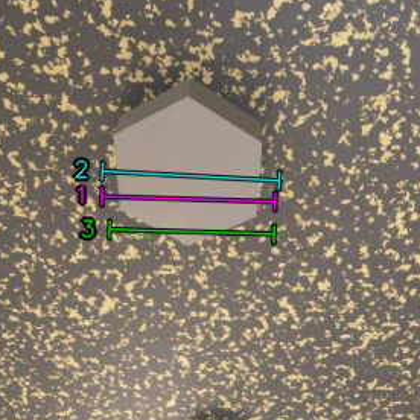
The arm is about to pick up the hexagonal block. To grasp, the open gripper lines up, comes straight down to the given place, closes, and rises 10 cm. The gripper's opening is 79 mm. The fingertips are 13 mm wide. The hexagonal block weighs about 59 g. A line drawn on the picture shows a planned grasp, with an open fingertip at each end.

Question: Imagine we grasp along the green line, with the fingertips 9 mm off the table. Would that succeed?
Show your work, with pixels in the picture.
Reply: Open fingertips: (109, 229) and (274, 234)
Way in: clear.
The fingers overlap it by 11 mm from their tips.
They only catch its edge, so the first finger pushes it aside.
Answer: No.
